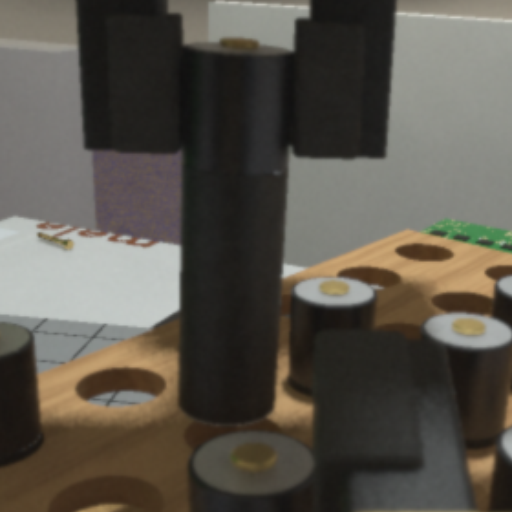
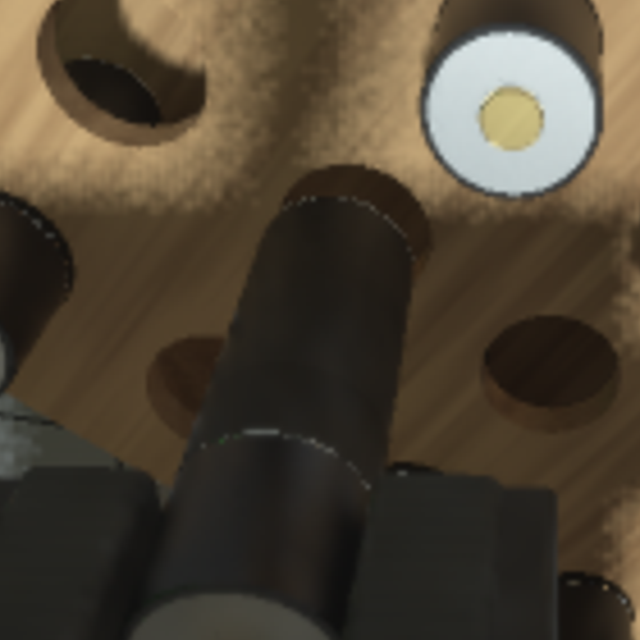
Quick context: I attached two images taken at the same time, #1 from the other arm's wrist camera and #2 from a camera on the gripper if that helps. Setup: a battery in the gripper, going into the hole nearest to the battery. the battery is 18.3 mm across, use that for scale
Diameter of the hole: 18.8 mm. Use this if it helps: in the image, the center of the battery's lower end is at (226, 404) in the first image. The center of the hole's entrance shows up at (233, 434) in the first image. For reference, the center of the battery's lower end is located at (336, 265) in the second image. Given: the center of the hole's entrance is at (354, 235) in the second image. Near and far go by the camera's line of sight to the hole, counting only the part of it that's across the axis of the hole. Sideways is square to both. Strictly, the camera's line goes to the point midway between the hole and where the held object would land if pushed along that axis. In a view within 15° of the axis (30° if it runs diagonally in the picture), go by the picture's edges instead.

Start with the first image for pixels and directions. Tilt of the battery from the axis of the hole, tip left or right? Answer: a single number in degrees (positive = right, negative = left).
-2
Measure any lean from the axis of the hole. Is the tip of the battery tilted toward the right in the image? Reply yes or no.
no
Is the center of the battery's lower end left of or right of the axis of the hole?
Left
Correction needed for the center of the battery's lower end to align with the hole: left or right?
Right
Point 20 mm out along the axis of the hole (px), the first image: (234, 338)
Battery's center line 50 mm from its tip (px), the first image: (236, 139)
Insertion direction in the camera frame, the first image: [-0.04, 0.93, 0.37]
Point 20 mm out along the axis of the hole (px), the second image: (329, 320)
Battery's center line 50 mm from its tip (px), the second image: (267, 543)
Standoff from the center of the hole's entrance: 0.007 m
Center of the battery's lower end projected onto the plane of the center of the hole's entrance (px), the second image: (345, 238)
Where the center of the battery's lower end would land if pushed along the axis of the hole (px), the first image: (226, 435)
